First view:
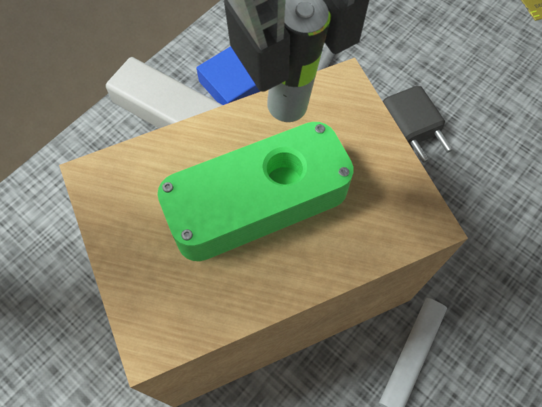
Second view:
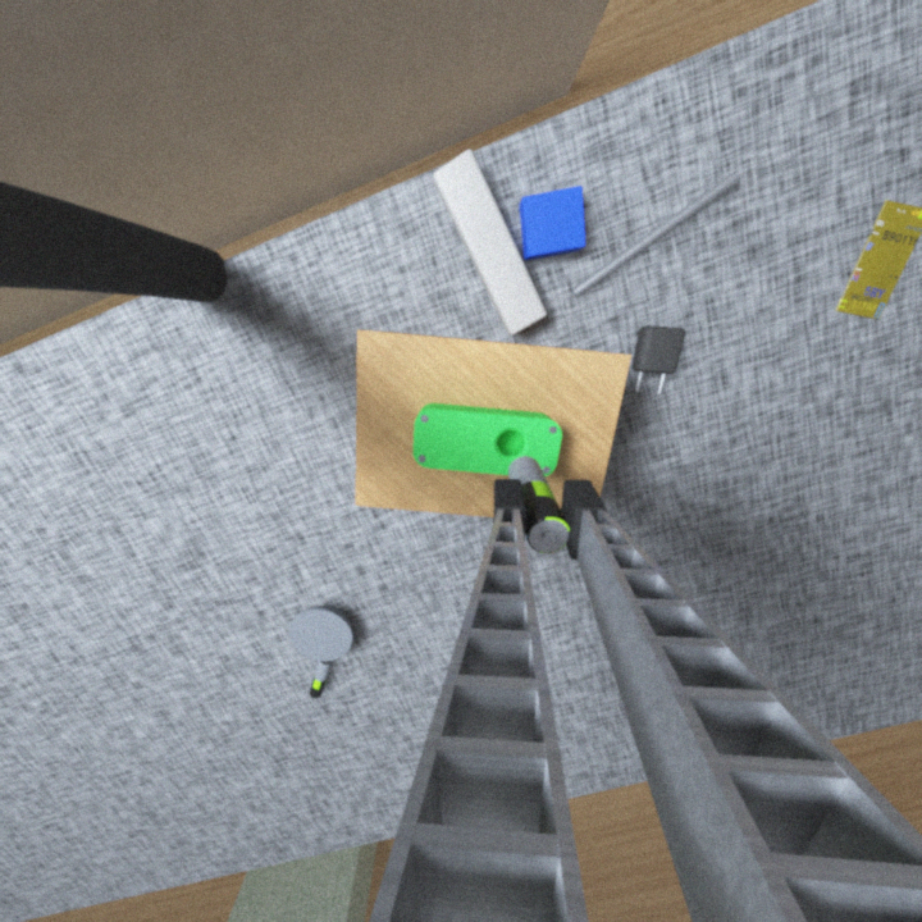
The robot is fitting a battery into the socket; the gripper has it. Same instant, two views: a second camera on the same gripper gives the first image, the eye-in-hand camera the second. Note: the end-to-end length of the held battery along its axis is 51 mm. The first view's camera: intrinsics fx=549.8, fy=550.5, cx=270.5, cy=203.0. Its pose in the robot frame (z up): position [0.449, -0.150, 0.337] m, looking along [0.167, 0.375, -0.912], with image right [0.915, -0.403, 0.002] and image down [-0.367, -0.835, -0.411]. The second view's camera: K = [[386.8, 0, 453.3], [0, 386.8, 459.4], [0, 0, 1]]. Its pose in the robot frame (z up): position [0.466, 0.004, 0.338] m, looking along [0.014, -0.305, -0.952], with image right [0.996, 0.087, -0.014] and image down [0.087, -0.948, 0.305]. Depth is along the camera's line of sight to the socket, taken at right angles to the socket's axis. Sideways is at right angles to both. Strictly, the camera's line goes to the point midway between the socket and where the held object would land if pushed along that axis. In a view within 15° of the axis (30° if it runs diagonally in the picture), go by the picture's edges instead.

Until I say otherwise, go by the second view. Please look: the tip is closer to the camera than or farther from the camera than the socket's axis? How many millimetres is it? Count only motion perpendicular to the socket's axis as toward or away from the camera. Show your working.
The second view: tip at [524, 470], socket at [511, 444]
The first view: tip at [287, 104], socket at [284, 166]
Let g be the gap along the axis, d the offset away from the second view's camera, and s the offset to the right in the second view
s ≈ 0.2 mm
In the second view it looks 13.0 mm out along the axis: 0.3 g + 0.96 d = 13.0
In the first view it looks 21.6 mm out along the axis: 0.47 g - 0.45 d + 0.76 s = 21.6
Solving: g = 45.1 mm, d = -0.6 mm
So: 0.6 mm closer
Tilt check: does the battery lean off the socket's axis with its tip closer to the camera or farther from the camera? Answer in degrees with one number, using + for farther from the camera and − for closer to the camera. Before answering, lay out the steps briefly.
If it were straight, the battery would be seen about 21° from end-on
It's seen about 28° from end-on
Its tail end leans 28 - 21 = 7° farther from the camera, so its tip points closer to the camera
So: -7
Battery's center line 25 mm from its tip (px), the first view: [294, 64]
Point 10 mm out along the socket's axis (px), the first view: [285, 154]
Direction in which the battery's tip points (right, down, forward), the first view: [-0.06, 0.32, 0.94]
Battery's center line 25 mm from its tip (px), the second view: [534, 498]
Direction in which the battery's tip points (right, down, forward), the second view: [0.00, -0.41, 0.91]
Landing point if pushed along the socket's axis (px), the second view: [511, 443]
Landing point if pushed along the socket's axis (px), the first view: [284, 165]
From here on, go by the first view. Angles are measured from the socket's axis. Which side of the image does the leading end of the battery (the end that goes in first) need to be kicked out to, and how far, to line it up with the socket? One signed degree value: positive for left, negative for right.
-4°
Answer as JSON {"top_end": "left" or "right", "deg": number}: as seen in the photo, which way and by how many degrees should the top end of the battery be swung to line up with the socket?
{"top_end": "left", "deg": 4}
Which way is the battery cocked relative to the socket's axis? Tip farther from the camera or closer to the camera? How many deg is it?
5° farther
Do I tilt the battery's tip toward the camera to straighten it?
Yes.
